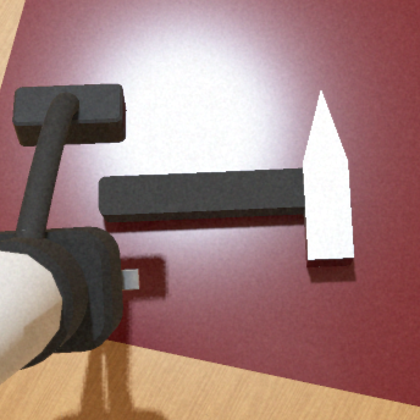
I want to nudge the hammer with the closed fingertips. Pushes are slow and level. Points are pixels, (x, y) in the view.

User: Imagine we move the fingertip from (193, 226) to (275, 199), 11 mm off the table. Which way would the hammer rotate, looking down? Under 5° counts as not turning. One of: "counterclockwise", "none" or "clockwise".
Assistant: clockwise
